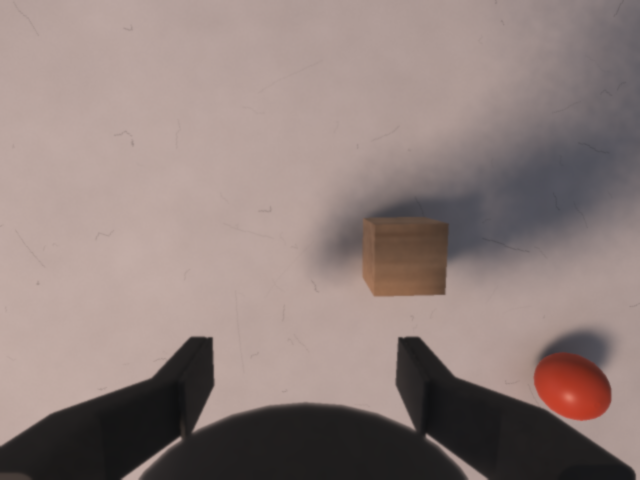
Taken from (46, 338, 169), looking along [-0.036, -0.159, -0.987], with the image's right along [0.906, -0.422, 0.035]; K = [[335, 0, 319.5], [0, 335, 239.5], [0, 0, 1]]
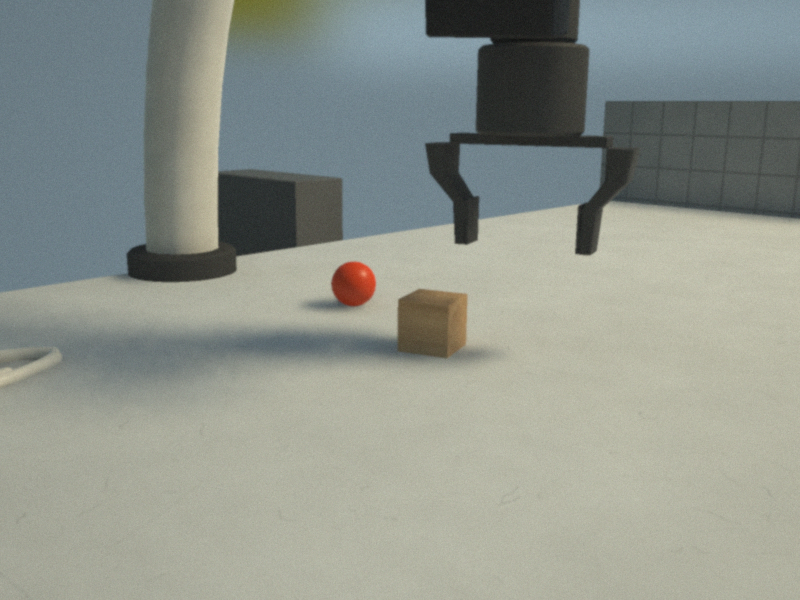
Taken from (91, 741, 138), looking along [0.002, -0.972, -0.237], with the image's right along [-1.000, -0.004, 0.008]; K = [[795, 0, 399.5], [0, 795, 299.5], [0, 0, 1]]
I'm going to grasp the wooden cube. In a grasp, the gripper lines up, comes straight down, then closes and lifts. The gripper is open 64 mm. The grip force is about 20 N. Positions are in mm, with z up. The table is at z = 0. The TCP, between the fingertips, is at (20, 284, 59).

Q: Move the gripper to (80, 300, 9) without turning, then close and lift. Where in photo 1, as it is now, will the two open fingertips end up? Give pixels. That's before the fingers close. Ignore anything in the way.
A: (339, 227) and (469, 229)

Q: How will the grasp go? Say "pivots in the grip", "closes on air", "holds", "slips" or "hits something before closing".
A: holds
